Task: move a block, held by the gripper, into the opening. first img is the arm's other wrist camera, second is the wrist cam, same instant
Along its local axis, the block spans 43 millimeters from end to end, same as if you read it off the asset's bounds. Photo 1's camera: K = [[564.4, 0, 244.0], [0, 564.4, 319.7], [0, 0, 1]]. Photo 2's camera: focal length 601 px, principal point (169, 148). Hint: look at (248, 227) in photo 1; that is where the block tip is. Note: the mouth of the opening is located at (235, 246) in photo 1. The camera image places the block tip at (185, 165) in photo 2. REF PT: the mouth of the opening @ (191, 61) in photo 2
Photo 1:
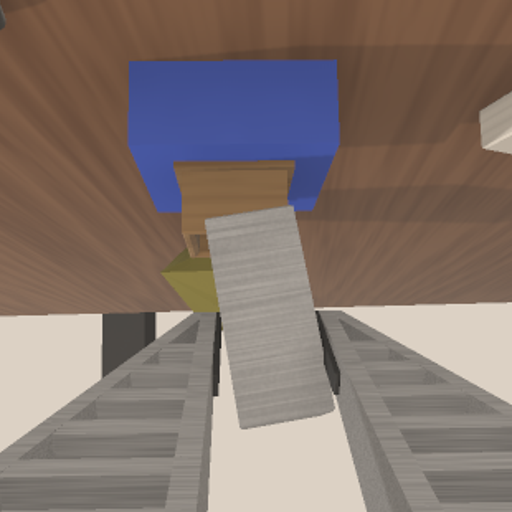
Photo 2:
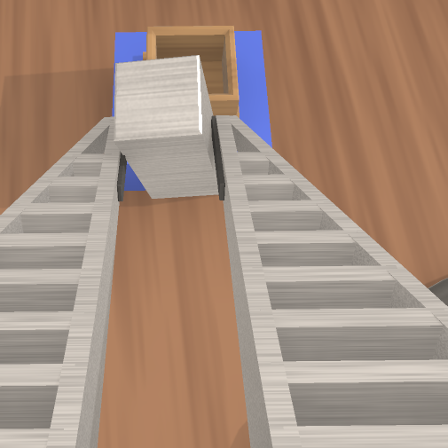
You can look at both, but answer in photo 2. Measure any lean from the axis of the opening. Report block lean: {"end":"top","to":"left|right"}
{"end":"top","to":"left"}
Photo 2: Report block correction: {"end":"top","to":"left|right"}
{"end":"top","to":"right"}
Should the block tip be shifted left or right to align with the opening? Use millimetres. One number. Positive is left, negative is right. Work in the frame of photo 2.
-0.6
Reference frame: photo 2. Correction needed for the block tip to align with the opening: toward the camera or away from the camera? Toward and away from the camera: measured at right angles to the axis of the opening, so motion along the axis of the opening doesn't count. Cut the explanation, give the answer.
Away
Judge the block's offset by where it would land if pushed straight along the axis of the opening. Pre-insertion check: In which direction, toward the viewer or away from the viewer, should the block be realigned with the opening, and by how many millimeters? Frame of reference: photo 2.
Away from the viewer, 39.0 mm
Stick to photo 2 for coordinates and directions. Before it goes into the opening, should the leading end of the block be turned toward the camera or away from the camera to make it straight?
toward
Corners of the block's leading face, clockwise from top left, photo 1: (206, 218), (290, 204), (284, 235), (211, 247)
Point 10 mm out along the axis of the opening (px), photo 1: (236, 279)
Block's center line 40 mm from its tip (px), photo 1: (281, 406)
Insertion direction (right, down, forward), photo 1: [-0.01, -0.99, 0.13]
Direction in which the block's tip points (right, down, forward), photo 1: [-0.17, -0.96, 0.21]
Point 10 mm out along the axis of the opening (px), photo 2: (192, 42)
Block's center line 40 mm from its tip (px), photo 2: (159, 102)
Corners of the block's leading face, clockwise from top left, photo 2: (153, 138), (215, 133), (218, 193), (154, 197)
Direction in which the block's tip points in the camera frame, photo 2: [0.16, 0.36, 0.92]
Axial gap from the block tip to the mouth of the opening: 6.1 mm
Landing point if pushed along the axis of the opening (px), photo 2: (184, 174)
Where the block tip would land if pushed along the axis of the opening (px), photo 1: (247, 201)
